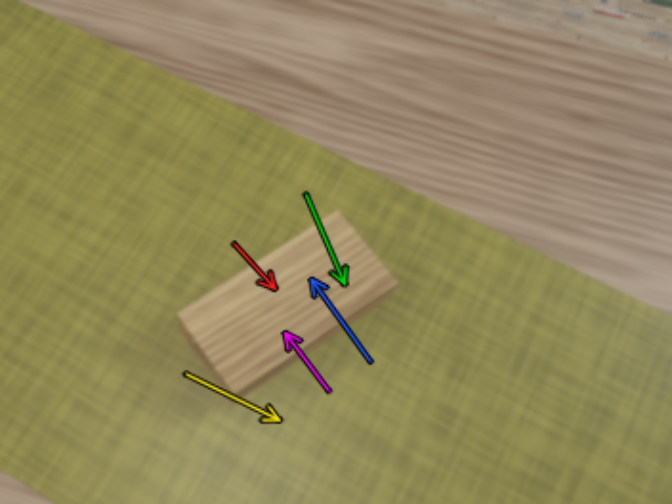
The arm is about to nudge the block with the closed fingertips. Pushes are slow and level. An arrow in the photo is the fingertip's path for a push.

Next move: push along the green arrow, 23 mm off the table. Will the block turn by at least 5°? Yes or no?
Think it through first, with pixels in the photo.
The push goes from (305, 194) to (344, 283).
In the photo, it goes mostly down.
The center of mass is at (285, 306). Projected to the push's height, it's at (287, 300).
The push's line passes right of the center of mass.
Pushing down, right of the center of mass, turns it clockwise.
Answer: Yes
